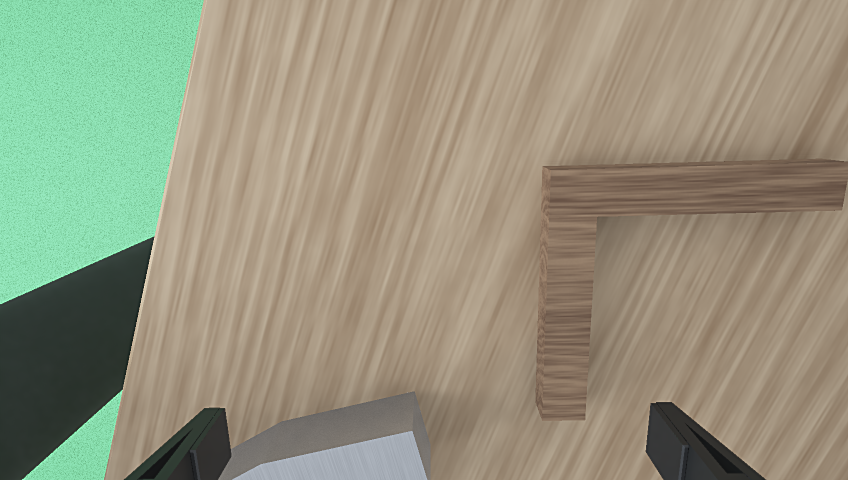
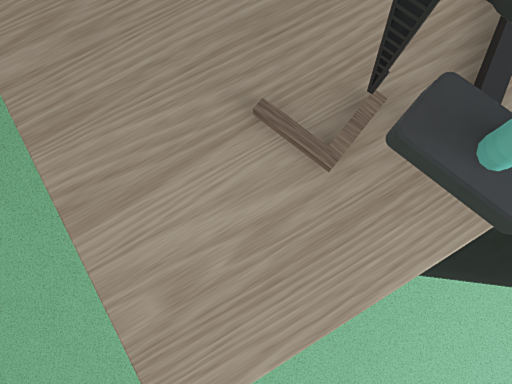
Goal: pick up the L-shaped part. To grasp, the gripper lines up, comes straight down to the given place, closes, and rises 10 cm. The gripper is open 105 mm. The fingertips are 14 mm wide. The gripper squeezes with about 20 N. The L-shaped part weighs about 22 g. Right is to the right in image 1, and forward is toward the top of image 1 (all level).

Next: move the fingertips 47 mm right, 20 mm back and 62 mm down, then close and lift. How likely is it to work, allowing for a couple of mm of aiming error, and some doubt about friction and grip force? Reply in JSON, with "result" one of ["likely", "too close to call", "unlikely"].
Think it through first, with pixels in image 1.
Open fingertips: (420, 376) and (697, 372)
Their height above the table: 6 mm
Way in: clear.
The fingers overlap it by 7 mm from their tips.
Width at the pads: 15 mm
Once gripped, the pads press on it head-on.
Weight: about 22 g
Center of mass: (630, 247), 55 mm horizontally from the middle of where it's gripped
The pads can hold that.
Answer: {"result": "likely"}
